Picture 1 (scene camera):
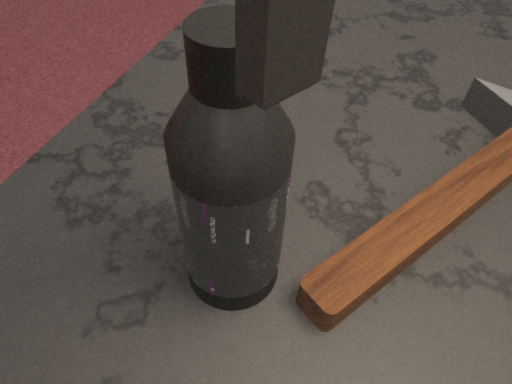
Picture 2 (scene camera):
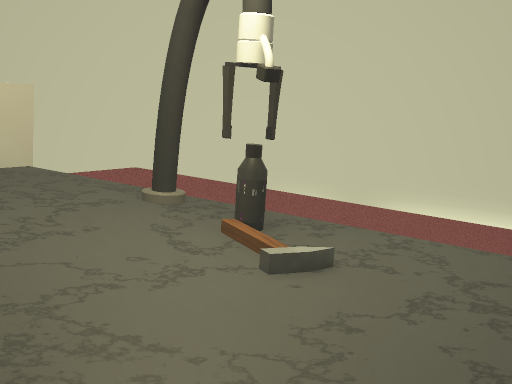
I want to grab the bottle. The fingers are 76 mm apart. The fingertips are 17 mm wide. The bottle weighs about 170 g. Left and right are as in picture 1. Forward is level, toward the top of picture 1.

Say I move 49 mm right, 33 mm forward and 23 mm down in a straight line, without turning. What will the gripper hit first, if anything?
Nothing
